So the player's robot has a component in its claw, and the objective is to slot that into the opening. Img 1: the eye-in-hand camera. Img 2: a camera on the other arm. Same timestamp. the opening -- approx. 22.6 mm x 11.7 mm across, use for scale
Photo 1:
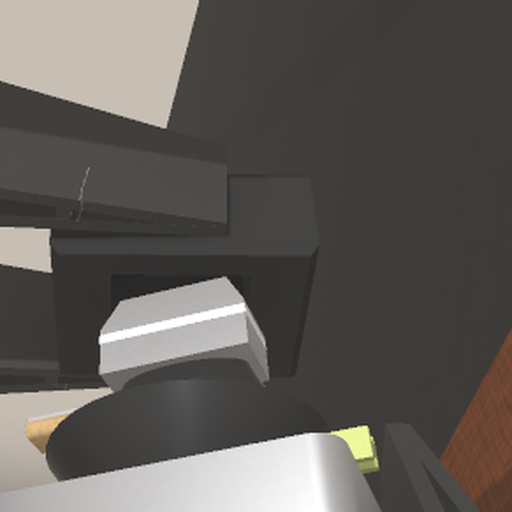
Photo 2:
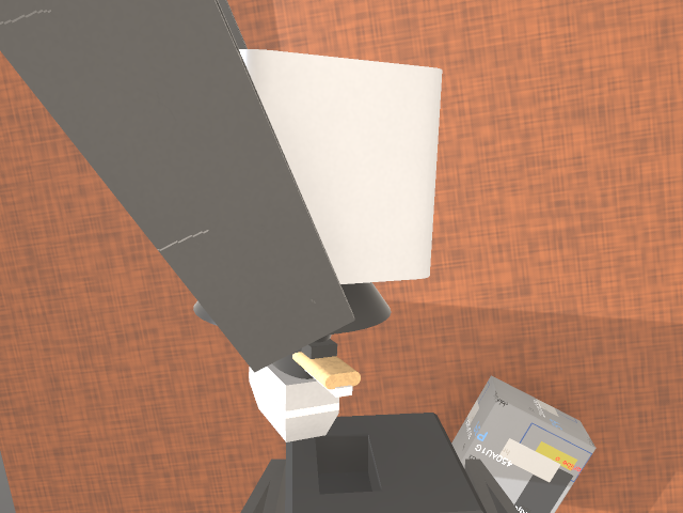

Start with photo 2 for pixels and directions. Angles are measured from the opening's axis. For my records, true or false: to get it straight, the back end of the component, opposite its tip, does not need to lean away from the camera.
True
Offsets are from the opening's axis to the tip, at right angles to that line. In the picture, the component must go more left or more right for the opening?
More right
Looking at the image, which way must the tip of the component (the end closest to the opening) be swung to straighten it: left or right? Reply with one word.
right
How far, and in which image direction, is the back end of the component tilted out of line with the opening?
3° to the right
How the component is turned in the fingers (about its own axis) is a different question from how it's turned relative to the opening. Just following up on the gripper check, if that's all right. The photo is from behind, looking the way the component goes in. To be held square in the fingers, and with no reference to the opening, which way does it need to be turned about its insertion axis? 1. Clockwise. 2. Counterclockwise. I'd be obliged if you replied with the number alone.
1
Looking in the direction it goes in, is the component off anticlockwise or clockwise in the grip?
anticlockwise
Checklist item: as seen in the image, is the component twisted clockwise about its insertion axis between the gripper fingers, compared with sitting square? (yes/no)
No
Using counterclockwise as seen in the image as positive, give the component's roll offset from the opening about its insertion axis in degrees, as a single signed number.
21
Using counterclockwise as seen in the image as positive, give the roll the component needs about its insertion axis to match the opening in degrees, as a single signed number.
-21
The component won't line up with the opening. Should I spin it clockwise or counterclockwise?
Spin it 21° clockwise.
